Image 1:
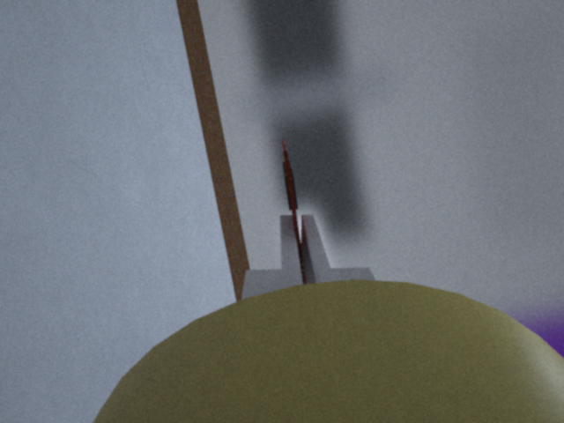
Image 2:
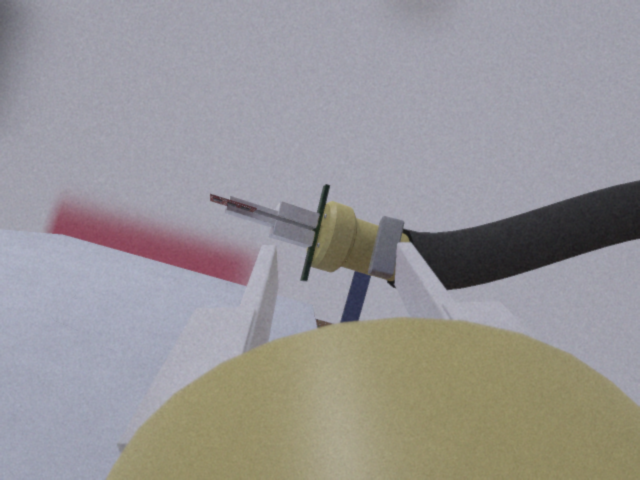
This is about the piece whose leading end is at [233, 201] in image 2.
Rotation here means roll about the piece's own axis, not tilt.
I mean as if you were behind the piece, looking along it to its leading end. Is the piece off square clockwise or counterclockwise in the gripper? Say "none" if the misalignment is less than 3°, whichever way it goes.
none
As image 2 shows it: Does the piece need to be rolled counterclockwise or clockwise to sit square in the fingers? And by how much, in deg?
Counterclockwise, 0.1°
